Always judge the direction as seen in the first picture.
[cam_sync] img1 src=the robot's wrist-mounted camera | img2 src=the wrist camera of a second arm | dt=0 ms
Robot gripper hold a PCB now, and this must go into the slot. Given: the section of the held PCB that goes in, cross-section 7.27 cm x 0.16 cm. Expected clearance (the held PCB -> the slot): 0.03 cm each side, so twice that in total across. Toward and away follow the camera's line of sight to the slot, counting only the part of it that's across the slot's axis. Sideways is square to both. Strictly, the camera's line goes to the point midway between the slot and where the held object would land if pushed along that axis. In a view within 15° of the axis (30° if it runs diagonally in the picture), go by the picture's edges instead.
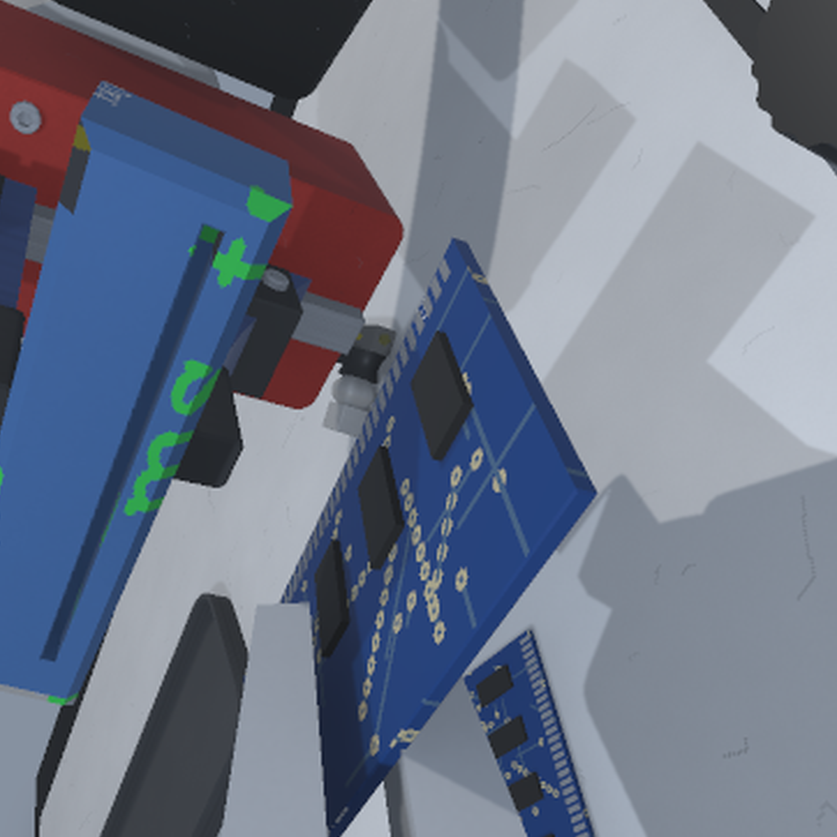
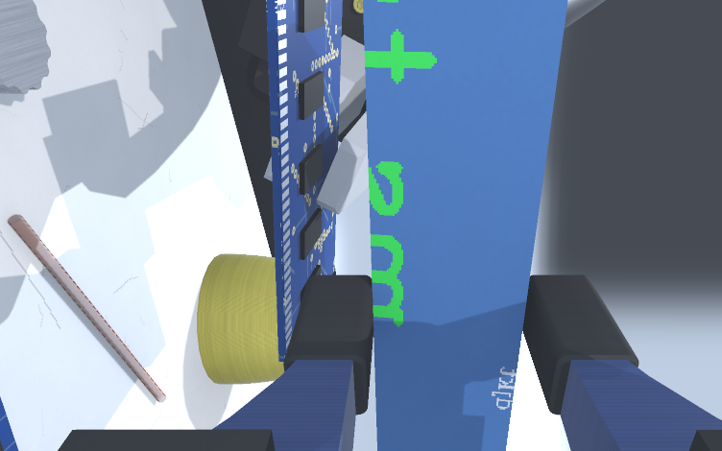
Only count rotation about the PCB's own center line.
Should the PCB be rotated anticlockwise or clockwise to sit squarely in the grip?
Anticlockwise
